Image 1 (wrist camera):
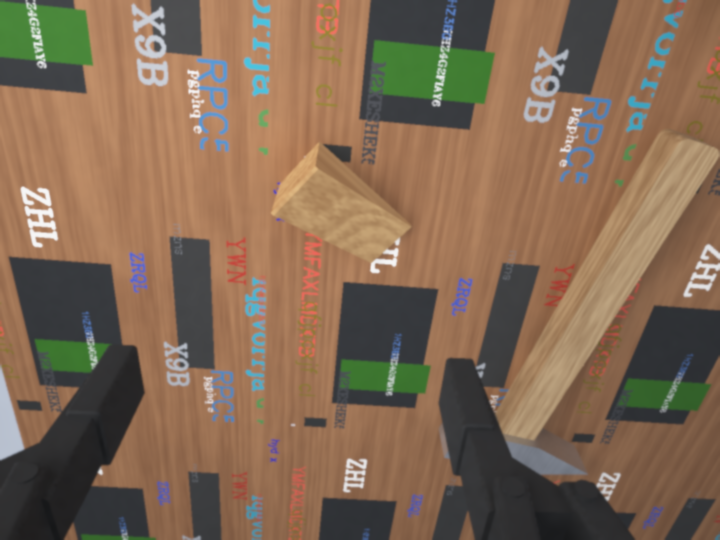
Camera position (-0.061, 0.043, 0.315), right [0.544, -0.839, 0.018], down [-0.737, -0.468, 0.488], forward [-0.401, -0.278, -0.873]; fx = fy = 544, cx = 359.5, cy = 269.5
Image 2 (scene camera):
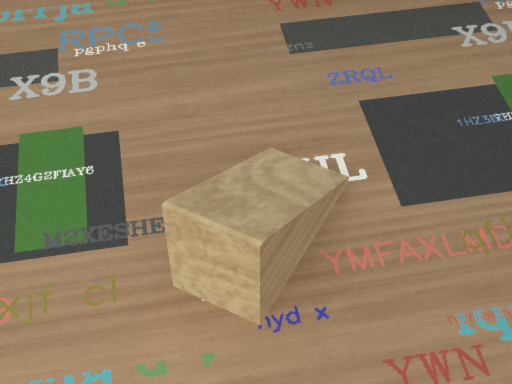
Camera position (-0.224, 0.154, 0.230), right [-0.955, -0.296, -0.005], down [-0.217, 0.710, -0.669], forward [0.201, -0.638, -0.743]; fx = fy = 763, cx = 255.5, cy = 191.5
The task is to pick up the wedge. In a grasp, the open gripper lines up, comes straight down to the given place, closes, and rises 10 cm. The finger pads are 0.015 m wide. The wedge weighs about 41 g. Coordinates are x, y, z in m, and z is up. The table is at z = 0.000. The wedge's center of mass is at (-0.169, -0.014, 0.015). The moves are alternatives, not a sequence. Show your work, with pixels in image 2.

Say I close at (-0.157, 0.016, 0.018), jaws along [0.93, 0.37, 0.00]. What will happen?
Open fingertips: (67, 285) and (312, 269)
Their height above the table: 0.018 m
Way in: clear.
The fingers overlap it by 0.027 m from their tips.
They meet a corner or a slope.
That's too steep for friction to hold.
Answer: It slips out as the fingers close.

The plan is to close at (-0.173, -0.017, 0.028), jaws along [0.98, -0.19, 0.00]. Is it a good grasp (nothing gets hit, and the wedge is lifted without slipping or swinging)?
Open fingertips: (164, 161) and (372, 244)
Their height above the table: 0.028 m
Way in: clear.
The fingers overlap it by 0.006 m from their tips.
Width at the pads: 0.035 m
Once gripped, the pads press on it head-on.
Weight: about 41 g
Center of mass: (251, 225), 0.000 m horizontally from the middle of where it's gripped
The pads can hold that.
Answer: Yes.

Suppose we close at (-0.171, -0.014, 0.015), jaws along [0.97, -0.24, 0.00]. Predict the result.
Open fingertips: (164, 186) and (360, 276)
Their height above the table: 0.015 m
Way in: clear.
The fingers overlap it by 0.020 m from their tips.
Width at the pads: 0.035 m
Once gripped, the pads press on it head-on.
Weight: about 41 g
Center of mass: (251, 225), 0.001 m horizontally from the middle of where it's gripped
The pads can hold that.
Answer: It's held firmly, and lifts cleanly.

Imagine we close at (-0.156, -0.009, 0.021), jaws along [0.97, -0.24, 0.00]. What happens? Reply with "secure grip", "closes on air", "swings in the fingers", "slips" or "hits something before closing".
Open fingertips: (119, 175) and (313, 265)
Their height above the table: 0.021 m
Way in: clear.
The fingers overlap it by 0.019 m from their tips.
Width at the pads: 0.035 m
Once gripped, the pads press on it head-on.
Weight: about 41 g
Center of mass: (251, 225), 0.009 m horizontally from the middle of where it's gripped
The pads can hold that.
Answer: secure grip

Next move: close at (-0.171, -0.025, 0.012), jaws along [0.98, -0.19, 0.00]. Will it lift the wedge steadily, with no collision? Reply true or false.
Open fingertips: (170, 173) and (366, 252)
Their height above the table: 0.012 m
Way in: clear.
The fingers overlap it by 0.017 m from their tips.
Width at the pads: 0.035 m
Once gripped, the pads press on it head-on.
Weight: about 41 g
Center of mass: (251, 225), 0.011 m horizontally from the middle of where it's gripped
The pads can hold that.
Answer: true
